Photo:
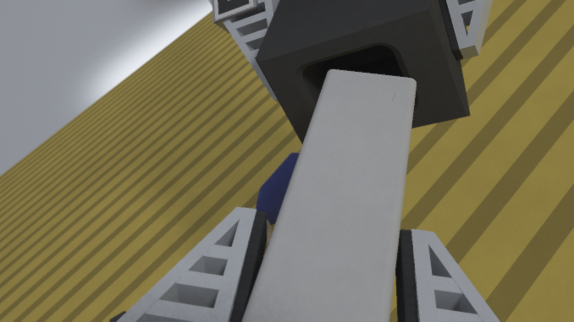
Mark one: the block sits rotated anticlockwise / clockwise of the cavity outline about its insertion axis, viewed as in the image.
clockwise
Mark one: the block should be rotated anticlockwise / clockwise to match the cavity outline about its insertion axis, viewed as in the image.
anticlockwise
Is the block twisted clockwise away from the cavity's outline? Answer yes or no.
Yes
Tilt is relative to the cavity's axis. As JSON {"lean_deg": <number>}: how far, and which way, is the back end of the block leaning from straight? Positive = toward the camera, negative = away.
{"lean_deg": -3}
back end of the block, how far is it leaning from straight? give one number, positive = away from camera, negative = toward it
+3°
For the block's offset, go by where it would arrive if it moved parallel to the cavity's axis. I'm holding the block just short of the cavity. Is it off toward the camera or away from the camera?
It's off toward the camera.
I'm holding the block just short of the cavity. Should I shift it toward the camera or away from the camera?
I should shift it away from the camera.
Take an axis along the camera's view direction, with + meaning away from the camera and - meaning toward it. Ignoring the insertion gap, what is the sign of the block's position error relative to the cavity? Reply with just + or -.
-
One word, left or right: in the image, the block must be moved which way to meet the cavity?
left
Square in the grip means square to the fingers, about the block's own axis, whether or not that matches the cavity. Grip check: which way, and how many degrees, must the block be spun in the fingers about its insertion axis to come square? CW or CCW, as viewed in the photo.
CW 3°
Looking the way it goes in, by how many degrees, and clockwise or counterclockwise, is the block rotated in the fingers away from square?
It's rotated 3° counterclockwise away from square.
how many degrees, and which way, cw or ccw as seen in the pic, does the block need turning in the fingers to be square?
3° cw
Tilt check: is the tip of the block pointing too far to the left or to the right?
right
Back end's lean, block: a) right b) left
b
